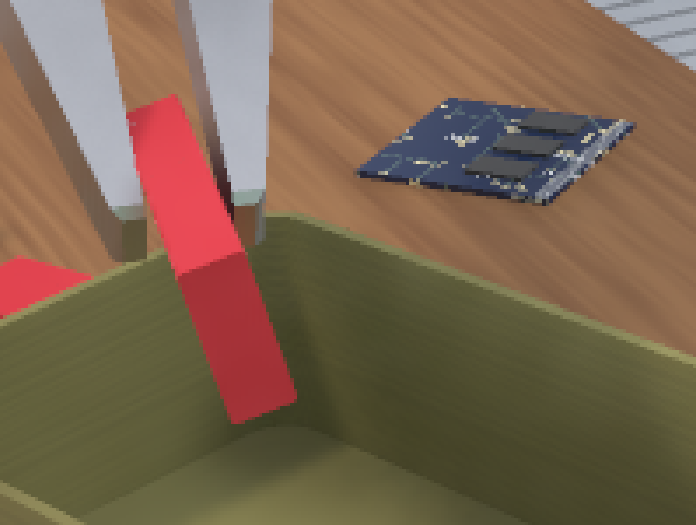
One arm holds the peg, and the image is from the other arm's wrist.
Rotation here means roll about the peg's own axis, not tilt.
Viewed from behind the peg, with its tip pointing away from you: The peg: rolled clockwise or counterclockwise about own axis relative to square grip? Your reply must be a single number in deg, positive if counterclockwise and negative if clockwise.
-15
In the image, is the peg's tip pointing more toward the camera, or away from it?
toward
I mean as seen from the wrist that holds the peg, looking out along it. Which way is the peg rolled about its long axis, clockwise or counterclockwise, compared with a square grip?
clockwise
